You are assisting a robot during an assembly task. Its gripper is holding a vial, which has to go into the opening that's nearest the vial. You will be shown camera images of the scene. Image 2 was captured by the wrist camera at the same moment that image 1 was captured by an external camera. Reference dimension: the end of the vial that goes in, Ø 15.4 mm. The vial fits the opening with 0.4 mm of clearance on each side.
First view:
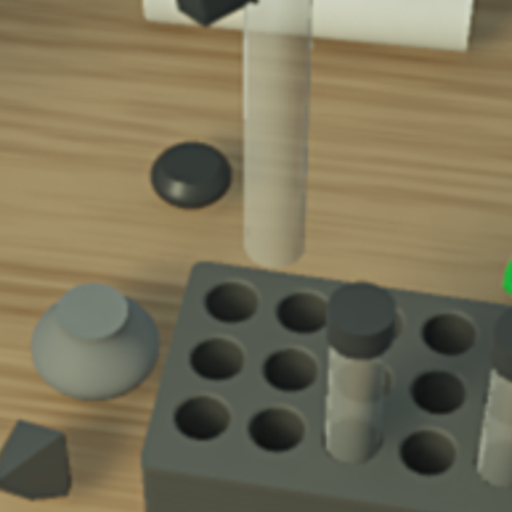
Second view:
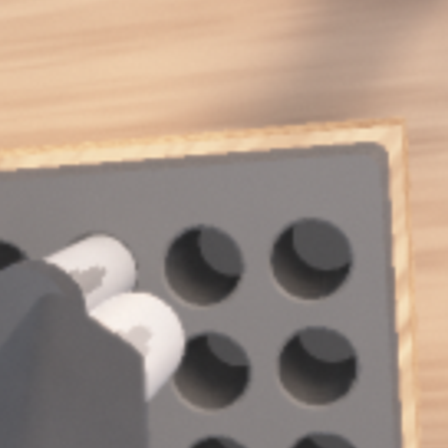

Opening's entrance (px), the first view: [277, 428]
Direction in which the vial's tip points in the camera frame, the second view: [0.21, -0.21, 0.96]
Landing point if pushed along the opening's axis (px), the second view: [210, 273]
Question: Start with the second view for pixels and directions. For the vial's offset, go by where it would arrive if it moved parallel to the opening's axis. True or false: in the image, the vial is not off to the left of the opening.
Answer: True
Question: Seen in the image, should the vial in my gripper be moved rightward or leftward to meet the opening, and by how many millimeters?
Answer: Leftward, 2 mm
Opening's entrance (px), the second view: [202, 267]
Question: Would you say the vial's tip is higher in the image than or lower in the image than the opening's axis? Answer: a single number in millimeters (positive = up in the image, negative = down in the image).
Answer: -1
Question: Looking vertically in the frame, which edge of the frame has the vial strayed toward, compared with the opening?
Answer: The bottom edge
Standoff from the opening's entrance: 79 mm
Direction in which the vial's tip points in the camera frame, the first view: [0.01, 0.54, 0.84]
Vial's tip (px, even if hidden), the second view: [136, 340]
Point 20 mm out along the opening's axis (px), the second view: [186, 281]
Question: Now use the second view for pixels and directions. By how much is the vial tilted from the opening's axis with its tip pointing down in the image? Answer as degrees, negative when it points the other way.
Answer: 0.0
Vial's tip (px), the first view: [275, 247]
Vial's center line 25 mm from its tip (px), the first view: [275, 182]
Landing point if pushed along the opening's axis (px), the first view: [272, 423]
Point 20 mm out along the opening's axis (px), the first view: [277, 387]
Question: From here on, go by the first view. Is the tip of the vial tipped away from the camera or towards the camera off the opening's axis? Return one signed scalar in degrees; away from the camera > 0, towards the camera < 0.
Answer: 0.0
